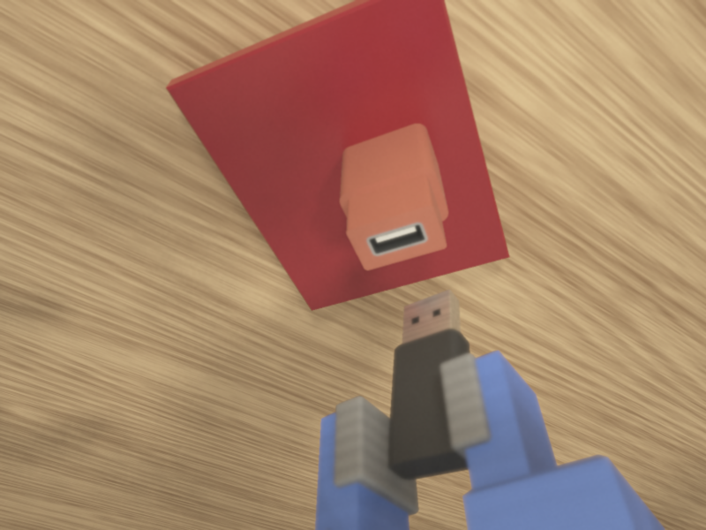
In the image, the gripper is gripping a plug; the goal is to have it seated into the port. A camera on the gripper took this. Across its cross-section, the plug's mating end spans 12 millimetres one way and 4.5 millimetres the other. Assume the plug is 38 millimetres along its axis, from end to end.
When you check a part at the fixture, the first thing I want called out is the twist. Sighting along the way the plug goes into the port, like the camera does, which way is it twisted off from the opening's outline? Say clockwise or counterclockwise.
counterclockwise
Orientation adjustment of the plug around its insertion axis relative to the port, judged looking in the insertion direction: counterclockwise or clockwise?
clockwise
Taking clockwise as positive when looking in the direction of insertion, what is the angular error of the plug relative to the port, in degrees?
-14°
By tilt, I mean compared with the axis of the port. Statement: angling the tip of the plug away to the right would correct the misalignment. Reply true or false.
false
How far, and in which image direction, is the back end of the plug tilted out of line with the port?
6° to the left
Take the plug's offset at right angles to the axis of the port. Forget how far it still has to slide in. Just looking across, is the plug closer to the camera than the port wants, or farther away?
farther away
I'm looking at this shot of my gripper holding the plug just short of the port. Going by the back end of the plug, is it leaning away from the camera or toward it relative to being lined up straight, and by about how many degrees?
Away from the camera, 2°
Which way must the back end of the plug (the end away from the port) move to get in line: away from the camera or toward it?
Toward it
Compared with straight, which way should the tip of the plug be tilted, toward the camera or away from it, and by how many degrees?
Away from the camera, 2°
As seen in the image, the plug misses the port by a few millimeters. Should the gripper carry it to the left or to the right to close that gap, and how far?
To the left, 6.2 mm
